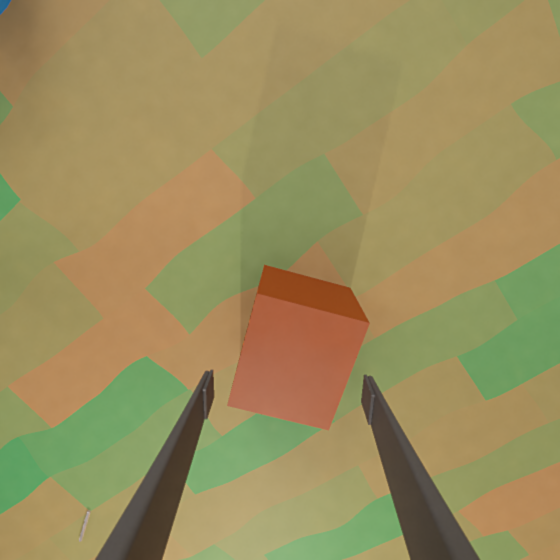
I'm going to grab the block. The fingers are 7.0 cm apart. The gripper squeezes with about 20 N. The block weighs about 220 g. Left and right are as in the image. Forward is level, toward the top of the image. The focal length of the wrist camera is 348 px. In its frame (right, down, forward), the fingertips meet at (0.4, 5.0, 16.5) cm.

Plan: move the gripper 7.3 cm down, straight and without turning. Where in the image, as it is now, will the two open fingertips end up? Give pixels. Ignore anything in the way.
(235, 320) and (339, 323)

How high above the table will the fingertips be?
0.8 cm

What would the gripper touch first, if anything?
The block
